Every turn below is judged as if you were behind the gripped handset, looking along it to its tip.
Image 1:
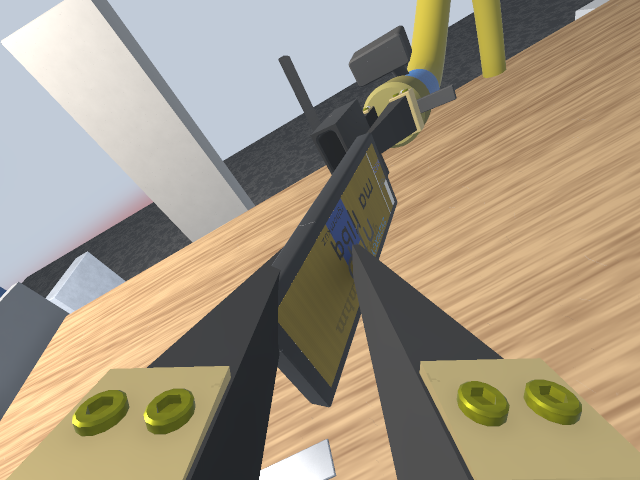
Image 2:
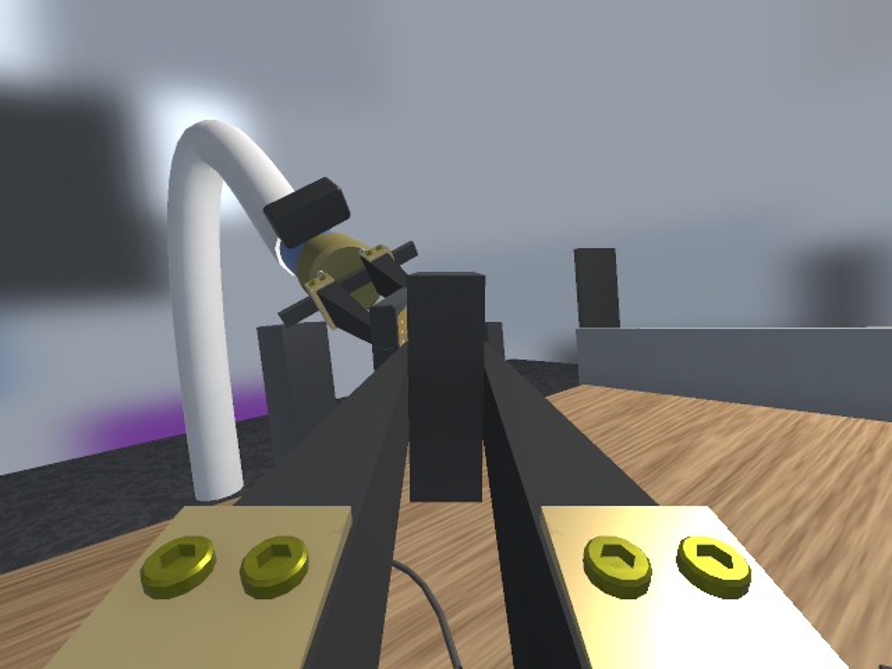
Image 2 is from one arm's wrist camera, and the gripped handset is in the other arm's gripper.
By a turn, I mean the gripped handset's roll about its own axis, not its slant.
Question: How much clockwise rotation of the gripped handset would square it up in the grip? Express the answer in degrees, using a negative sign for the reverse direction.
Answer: 27
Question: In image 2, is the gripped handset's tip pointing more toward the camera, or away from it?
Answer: Toward
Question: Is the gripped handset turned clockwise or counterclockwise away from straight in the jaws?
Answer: Counterclockwise
